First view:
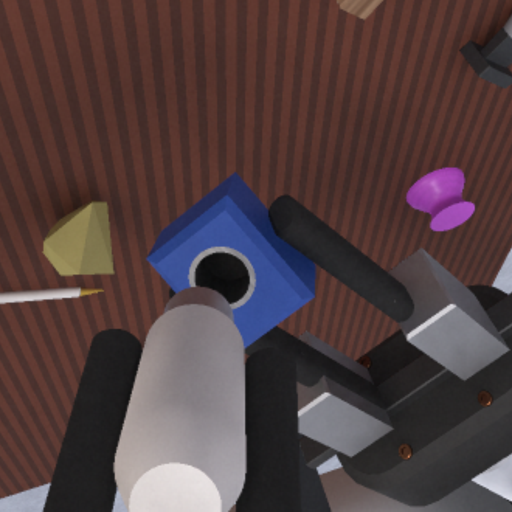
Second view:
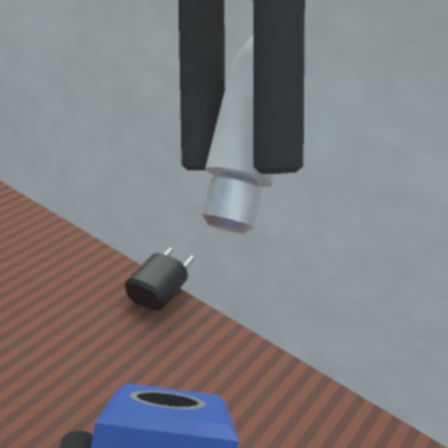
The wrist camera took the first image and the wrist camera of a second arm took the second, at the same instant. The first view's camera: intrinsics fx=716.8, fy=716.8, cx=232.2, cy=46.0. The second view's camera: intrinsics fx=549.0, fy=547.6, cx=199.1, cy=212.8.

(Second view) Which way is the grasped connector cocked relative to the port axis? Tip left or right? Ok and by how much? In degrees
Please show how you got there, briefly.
Tip at (226, 229)
30 mm back along its center line: (253, 119)
If it were straight, that would be at (239, 117)
The difference has a component of 13.2 px right
At about 3.79 px/mm, that's 13.2 / 3.79 = 3.5 mm
Its rear end leans asin(3.5 / 30) = 7° that way, so its tip points left
=> 7° left

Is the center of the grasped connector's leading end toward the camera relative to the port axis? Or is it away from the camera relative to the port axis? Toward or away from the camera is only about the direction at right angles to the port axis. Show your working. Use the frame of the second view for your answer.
The second view: tip at (226, 229), port at (167, 399)
The first view: tip at (198, 315), port at (222, 278)
Let g be the gap along the axis, d the offset away from the second view's camera, and s the offset to the right in the second view
s ≈ 8.9 mm
In the second view it looks 43.0 mm out along the axis: 0.98 g + 0.19 d - 0.01 s = 43.0
In the first view it looks -2.3 mm across the axis (right is positive): -0.81 d + 0.58 s = -2.3
Solving: g = 42.2 mm, d = 9.2 mm
=> away
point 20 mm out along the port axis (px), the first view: (210, 318)
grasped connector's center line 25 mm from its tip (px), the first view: (189, 387)
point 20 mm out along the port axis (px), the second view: (179, 312)
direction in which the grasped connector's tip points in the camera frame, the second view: [-0.24, 0.96, -0.11]
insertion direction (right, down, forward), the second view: [-0.13, 0.98, -0.14]
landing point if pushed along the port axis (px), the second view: (205, 396)
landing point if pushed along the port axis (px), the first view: (226, 231)
